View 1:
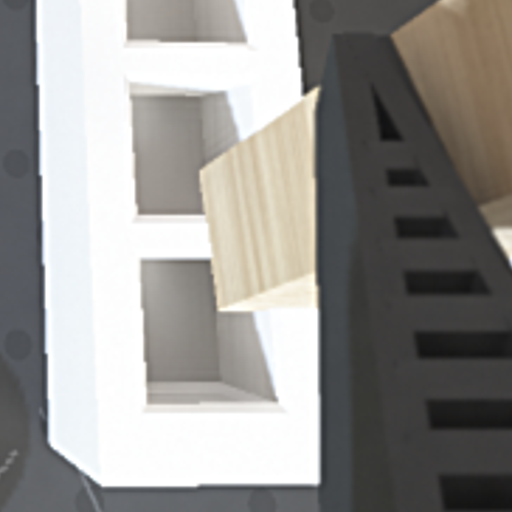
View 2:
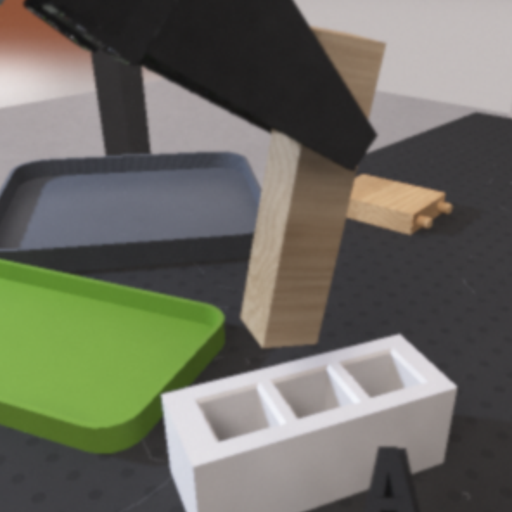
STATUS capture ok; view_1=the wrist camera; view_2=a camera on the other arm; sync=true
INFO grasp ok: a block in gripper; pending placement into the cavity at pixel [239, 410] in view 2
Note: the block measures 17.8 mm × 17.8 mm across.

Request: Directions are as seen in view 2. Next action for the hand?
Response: Tilt the block's tail end 10° left and 3° toward the camera, pivoting on its tip. Shift the block 12.7 mm left and 4.4 mm toward the camera. Then push it straight in.
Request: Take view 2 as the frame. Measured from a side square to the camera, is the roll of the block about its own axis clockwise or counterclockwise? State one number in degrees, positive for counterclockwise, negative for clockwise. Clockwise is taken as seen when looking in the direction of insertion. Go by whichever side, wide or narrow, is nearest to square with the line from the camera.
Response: 29
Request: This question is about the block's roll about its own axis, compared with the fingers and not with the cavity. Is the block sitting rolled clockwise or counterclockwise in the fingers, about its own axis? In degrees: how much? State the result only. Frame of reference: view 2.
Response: 1° counterclockwise
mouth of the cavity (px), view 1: (210, 330)
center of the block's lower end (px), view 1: (271, 239)
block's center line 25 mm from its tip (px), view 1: (347, 202)
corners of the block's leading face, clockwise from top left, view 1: (198, 171), (322, 171), (347, 310), (217, 310)
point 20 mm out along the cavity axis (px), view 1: (258, 342)
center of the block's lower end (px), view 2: (278, 330)
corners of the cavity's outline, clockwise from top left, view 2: (199, 400), (257, 385), (280, 421), (218, 439)
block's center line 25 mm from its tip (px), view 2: (293, 255)
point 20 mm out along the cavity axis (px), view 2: (237, 359)
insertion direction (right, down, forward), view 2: [-0.01, 0.86, 0.51]
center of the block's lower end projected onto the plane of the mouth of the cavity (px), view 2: (278, 400)
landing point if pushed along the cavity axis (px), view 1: (206, 235)
